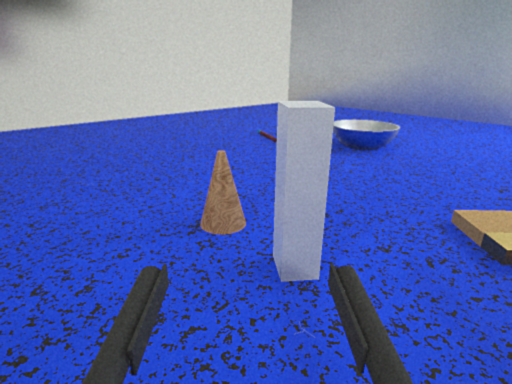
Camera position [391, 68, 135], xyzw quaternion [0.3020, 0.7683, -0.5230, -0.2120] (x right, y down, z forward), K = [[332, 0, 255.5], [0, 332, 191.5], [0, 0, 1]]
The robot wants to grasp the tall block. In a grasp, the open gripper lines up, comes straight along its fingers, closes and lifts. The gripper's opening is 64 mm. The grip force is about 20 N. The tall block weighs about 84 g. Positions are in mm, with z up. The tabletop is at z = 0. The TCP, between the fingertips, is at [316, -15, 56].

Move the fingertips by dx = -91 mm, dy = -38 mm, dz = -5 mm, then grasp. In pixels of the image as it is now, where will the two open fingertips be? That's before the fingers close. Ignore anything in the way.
[264, 199] and [361, 199]

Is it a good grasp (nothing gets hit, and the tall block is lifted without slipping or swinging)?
Yes.

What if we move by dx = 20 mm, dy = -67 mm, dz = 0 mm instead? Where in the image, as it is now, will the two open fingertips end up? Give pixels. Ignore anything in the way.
[62, 231] and [192, 231]

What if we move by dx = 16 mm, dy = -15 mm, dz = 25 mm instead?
[102, 217] and [275, 217]

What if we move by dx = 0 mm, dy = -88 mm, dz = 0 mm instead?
[90, 207] and [202, 207]

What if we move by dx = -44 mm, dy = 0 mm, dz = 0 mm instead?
[249, 238] and [381, 237]

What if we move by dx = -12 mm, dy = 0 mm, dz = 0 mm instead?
[194, 262] and [345, 262]

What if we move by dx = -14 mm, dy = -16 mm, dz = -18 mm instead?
[181, 280] and [315, 279]

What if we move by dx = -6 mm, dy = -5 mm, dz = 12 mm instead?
[172, 238] and [329, 238]

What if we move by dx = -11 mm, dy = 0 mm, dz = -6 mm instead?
[193, 276] and [342, 275]
